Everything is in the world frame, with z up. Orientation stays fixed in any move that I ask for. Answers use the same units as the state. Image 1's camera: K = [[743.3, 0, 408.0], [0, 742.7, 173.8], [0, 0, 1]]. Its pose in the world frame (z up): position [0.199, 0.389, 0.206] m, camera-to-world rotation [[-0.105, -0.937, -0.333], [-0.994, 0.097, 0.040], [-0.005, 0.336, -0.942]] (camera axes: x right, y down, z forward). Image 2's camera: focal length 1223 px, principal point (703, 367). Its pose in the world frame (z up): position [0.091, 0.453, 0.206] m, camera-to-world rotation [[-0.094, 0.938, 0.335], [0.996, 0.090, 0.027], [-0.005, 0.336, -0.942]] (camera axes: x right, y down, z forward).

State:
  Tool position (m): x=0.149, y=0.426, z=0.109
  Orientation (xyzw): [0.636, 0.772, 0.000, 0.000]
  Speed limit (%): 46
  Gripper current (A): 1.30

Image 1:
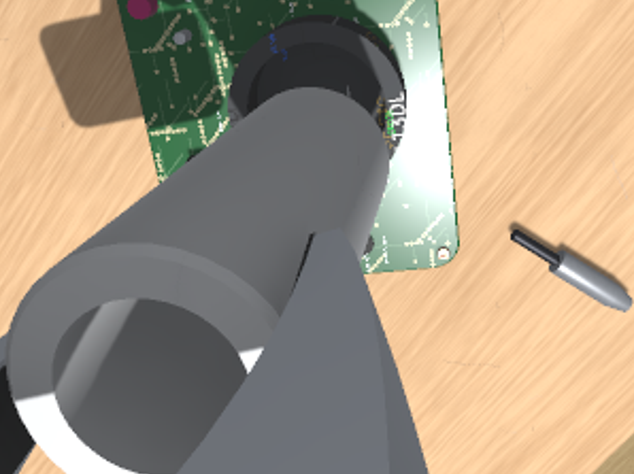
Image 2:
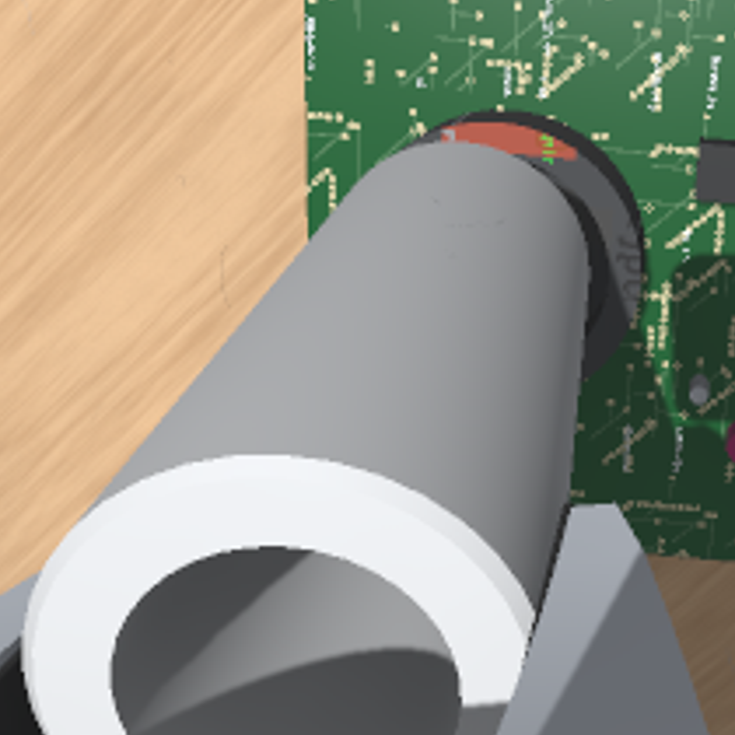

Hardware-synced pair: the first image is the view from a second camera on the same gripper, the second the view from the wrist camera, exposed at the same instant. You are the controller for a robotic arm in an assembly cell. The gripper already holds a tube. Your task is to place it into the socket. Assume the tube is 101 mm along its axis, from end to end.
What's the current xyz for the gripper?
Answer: x=0.149, y=0.426, z=0.109
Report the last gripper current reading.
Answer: 1.30 A
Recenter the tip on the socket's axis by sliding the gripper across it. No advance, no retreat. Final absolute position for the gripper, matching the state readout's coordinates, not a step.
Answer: x=0.156, y=0.427, z=0.109
